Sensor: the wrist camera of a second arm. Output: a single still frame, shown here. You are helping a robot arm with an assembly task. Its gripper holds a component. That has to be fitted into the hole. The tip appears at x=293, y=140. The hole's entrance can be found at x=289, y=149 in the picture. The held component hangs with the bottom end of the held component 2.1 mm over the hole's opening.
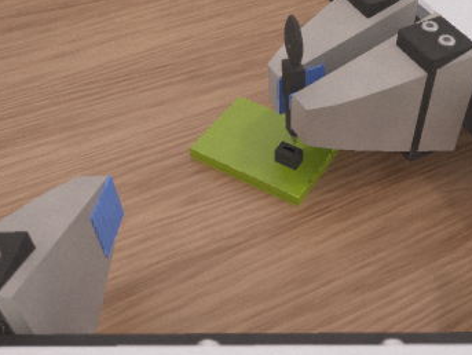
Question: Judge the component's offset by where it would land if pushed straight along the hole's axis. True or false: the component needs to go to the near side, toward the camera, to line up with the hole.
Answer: True

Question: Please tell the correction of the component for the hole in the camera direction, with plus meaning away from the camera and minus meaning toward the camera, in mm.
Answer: -2.1 mm

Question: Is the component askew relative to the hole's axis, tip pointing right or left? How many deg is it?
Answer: Right, 1.5°

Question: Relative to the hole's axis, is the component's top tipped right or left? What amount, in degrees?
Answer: Left, 1.5°

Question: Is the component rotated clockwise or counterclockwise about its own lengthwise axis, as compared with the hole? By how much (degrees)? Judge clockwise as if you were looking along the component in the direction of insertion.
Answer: Unclear from this view: probably between 59.0° clockwise and 22.0° clockwise. I'd look again from closer, or from another side.

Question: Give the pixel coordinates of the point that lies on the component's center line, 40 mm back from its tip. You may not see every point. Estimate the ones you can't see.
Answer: x=293, y=37

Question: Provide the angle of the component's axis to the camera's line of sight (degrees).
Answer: 46.1°

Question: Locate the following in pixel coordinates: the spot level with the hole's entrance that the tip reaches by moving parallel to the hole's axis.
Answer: x=293, y=144

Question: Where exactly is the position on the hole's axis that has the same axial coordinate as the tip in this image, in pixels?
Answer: x=289, y=144
